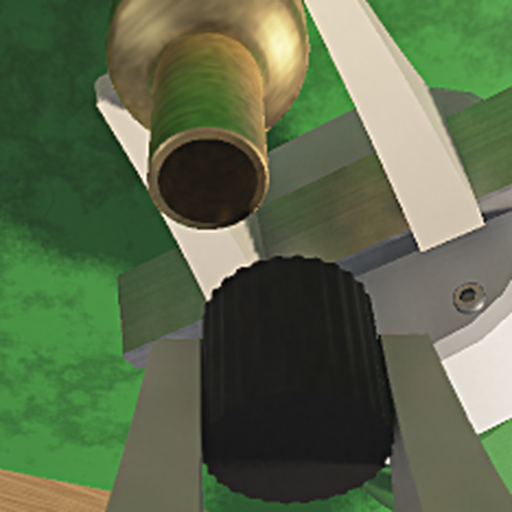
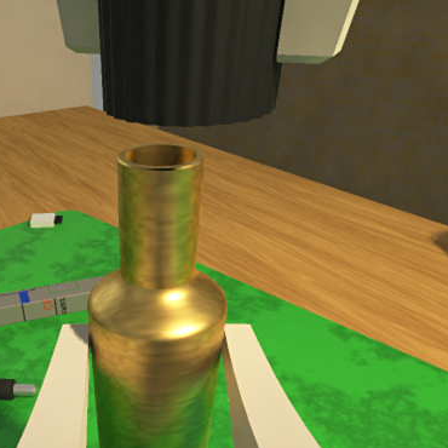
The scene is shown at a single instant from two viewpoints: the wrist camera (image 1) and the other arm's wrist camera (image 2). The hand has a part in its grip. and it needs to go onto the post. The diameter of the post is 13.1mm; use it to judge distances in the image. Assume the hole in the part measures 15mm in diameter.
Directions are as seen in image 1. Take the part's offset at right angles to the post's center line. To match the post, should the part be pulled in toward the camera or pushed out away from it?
Pulled in

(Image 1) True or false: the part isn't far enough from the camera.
False

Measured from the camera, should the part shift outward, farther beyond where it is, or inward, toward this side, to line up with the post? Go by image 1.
Inward

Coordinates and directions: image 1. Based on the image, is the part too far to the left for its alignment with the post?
No

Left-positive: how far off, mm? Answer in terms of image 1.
-7.9 mm
